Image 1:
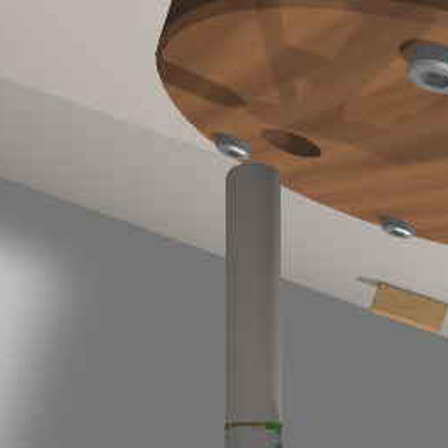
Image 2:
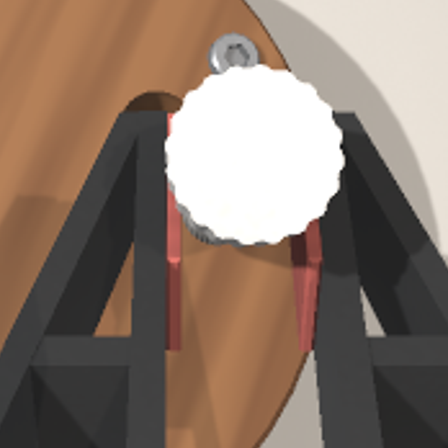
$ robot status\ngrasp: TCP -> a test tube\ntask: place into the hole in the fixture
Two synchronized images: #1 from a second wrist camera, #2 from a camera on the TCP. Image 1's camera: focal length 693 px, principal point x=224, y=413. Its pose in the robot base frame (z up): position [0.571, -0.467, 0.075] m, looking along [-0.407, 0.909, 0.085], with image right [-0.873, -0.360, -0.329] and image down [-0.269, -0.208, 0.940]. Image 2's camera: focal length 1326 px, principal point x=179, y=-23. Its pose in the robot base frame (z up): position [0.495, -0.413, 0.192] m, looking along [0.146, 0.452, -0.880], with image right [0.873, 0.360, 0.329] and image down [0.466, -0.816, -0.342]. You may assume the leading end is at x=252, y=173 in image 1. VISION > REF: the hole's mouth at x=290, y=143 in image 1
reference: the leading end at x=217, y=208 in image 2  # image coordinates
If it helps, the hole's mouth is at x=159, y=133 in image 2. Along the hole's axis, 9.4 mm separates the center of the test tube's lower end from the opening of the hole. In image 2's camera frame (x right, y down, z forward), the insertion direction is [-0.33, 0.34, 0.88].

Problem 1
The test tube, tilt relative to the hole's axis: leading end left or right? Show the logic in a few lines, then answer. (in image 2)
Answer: Leading end at x=217, y=208
50 mm back along its center line: x=234, y=182
If it were straight, that would be at x=428, y=95
The difference has a component of 180.9 px left
At about 11.12 px/mm, that's 180.9 / 11.12 = 16.3 mm
Its tail end leans asin(16.3 / 50) = 19° that way, so its leading end points right
=> Right

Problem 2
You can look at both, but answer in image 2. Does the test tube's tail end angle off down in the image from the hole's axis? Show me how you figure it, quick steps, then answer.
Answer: Leading end at x=217, y=208
50 mm back along its center line: x=234, y=182
If it were straight, that would be at x=428, y=95
The difference has a component of 93.4 px down in the image
At about 11.91 px/mm, that's 93.4 / 11.91 = 7.8 mm
Its tail end leans asin(7.8 / 50) = 9° that way, so its leading end points up in the image
=> Yes

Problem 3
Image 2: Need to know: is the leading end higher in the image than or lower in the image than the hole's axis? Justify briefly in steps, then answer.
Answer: Leading end at x=217, y=208, hole at x=159, y=133
Gap along the axis ≈ 9.4 mm
Pushed straight in, it lands at x=190, y=222
Its miss has a component of 87.4 px down in the image
Scale that way ≈ 7.94 px/mm
Offset = 87.4 / 7.94 = 11.0 mm
=> Lower
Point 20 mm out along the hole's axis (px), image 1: x=251, y=257
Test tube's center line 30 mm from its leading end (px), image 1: x=253, y=366
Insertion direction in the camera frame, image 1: [0.33, -0.94, -0.08]
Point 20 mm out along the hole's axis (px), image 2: x=216, y=90
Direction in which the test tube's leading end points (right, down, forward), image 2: [0.00, 0.21, 0.98]
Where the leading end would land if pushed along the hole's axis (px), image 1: x=273, y=113

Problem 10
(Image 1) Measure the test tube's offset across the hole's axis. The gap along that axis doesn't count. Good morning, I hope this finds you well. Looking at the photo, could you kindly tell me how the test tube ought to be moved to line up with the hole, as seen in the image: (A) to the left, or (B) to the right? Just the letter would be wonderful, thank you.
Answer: B

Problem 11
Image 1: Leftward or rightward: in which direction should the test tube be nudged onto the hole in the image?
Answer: Rightward

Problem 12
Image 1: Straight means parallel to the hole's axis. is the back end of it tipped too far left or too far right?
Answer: right
